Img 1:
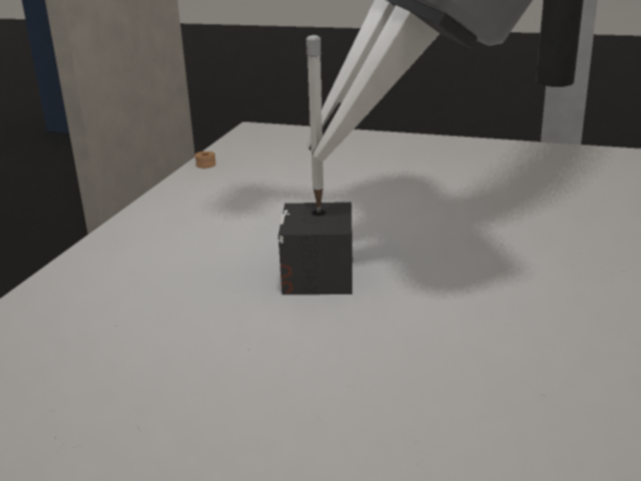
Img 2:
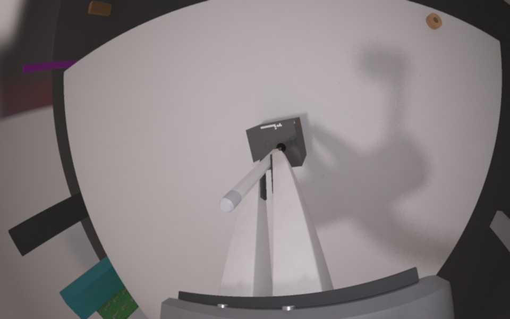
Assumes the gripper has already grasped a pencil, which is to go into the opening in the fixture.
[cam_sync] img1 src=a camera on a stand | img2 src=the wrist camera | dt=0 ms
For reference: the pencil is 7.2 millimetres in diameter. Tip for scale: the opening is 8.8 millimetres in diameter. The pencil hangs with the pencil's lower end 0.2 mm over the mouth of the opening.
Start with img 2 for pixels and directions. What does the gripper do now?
It's lined up and straight, so guide it straight in.
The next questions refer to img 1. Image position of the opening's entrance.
[318, 212]
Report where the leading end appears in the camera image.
[318, 212]
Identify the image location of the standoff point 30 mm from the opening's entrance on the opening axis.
[316, 163]
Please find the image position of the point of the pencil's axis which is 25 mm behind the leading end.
[317, 171]
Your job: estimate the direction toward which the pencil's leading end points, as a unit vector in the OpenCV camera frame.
[0.03, 0.90, 0.44]
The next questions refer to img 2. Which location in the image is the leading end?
[280, 147]
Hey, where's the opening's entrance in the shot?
[281, 147]
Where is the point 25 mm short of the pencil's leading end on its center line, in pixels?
[273, 156]
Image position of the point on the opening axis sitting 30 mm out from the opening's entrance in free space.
[271, 157]
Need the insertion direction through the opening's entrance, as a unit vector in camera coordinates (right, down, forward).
[0.35, -0.29, 0.89]
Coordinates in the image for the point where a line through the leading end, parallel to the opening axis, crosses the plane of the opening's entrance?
[280, 147]
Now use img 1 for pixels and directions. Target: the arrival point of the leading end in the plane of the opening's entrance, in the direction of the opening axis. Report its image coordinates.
[318, 213]
